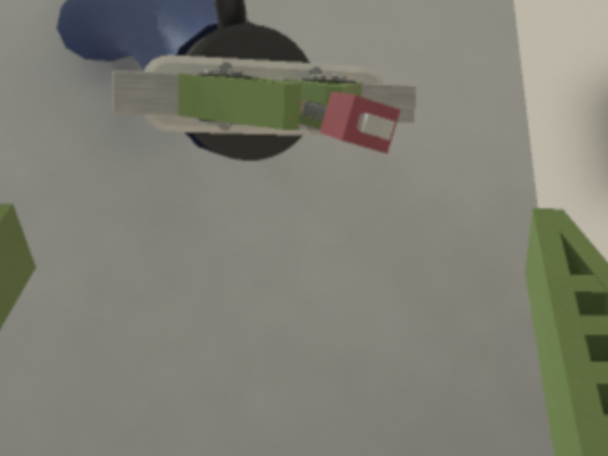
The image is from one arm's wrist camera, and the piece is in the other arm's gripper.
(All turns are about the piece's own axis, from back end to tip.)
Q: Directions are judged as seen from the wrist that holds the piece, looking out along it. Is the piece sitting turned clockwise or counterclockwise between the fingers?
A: Counterclockwise

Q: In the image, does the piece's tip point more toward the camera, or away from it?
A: Toward

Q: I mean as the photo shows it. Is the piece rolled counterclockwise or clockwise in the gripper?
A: Clockwise

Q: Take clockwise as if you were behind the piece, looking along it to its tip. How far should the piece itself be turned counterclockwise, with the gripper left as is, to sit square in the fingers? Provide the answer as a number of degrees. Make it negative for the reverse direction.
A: -15
